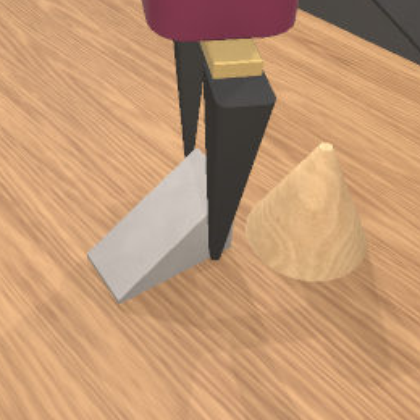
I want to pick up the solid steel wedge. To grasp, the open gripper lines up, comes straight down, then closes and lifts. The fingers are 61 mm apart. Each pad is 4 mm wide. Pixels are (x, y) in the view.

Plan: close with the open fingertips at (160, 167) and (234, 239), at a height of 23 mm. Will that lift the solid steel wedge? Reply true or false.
true
